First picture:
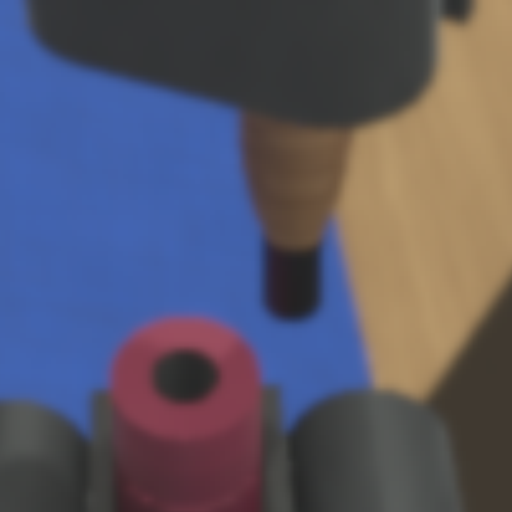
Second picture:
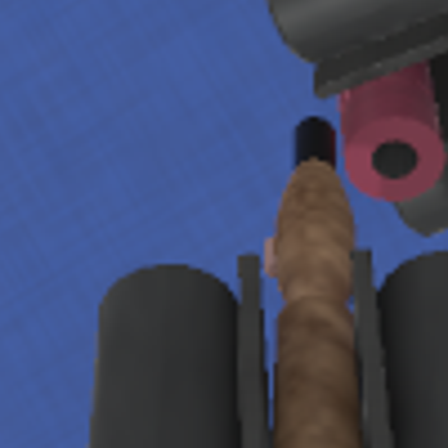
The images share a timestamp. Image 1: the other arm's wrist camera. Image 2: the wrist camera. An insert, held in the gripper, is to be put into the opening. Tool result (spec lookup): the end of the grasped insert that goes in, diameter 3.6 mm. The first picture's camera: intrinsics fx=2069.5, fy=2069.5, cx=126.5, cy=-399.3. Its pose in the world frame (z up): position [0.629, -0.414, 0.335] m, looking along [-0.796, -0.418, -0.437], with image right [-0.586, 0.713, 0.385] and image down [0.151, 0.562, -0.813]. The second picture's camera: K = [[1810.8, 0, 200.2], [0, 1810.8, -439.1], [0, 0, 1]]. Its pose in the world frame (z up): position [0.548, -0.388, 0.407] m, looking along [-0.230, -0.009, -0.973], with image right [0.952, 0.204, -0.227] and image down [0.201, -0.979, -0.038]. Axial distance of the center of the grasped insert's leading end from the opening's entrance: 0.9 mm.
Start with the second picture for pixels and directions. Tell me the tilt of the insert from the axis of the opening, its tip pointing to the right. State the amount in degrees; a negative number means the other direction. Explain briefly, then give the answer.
Tip at (314, 133)
30 mm back along its center line: (317, 404)
If it were straight, that would be at (335, 404)
The difference has a component of 18.4 px to the left
At about 14.3 px/mm, that's 18.4 / 14.3 = 1.3 mm
Its rear end leans asin(1.3 / 30) = 2° that way, so its tip points to the right
So: 2
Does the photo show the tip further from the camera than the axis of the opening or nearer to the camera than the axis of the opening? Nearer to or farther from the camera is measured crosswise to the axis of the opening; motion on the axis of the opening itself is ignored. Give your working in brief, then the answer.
The second picture: tip at (314, 133), opening at (394, 159)
The first picture: tip at (291, 301), opening at (185, 376)
Let g be the gap along the axis, d the offset away from the second picture's camera, and s the offset to the right in the second picture
s ≈ -6.6 mm
In the second picture it looks -2.9 mm out along the axis: 0.62 g + 0.79 d + 0.03 s = -2.9
In the first picture it looks 6.4 mm across the axis (right is positive): -0.92 d - 0.4 s = 6.4
Solving: g = 0.8 mm, d = -4.1 mm
So: nearer
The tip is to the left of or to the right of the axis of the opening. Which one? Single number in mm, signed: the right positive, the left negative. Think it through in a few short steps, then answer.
Tip at (314, 133), opening at (394, 159)
Gap along the axis ≈ 0.9 mm
Pushed straight in, it lands at (313, 126)
Its miss has a component of 76.7 px to the left
Scale that way ≈ 11.61 px/mm
Offset = 76.7 / 11.61 = 6.6 mm
So: -6.6
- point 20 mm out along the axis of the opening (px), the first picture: (175, 113)
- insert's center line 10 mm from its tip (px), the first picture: (294, 171)
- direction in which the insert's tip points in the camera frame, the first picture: [0.02, 0.89, 0.45]
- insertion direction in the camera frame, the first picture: [0.04, 0.88, 0.48]
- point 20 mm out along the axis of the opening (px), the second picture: (418, 328)
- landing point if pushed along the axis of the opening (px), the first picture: (291, 312)
